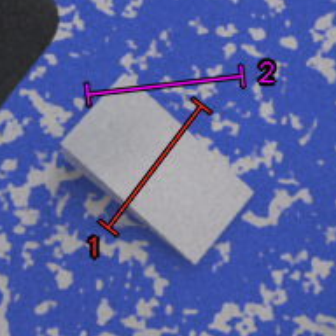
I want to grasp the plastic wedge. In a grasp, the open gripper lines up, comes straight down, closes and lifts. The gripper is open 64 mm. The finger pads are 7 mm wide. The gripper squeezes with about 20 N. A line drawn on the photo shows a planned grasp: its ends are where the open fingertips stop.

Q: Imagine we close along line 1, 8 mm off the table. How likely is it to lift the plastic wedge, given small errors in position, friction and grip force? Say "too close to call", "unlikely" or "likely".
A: likely
